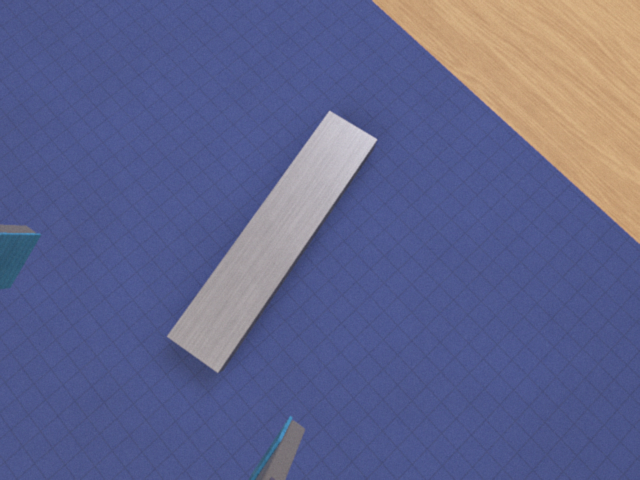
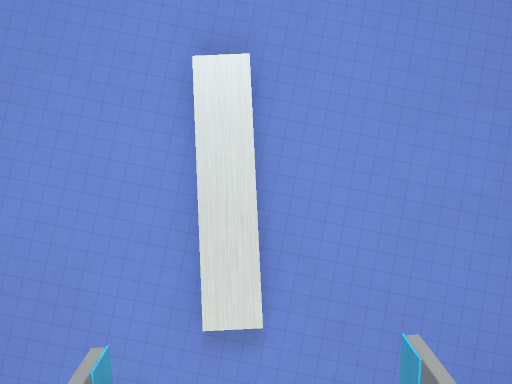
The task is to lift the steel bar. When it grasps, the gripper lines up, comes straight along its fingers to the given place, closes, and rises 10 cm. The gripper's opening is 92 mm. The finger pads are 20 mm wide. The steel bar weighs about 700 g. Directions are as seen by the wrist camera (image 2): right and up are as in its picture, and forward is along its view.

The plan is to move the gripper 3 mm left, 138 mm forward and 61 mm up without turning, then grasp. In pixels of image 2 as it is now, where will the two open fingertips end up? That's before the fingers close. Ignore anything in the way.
[180, 187] and [323, 181]

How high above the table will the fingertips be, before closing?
7 mm

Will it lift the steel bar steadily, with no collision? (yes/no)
yes

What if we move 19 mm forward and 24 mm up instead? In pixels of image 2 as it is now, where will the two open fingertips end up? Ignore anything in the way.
[130, 285] and [382, 275]

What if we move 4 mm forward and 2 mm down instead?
[116, 374] and [395, 362]

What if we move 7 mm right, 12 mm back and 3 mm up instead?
[120, 379] and [436, 366]

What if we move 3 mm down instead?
[112, 381] and [400, 369]

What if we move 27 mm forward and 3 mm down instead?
[136, 350] and [376, 340]

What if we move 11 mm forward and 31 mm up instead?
[124, 269] and [390, 259]

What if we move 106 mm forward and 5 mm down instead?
[175, 301] and [337, 295]
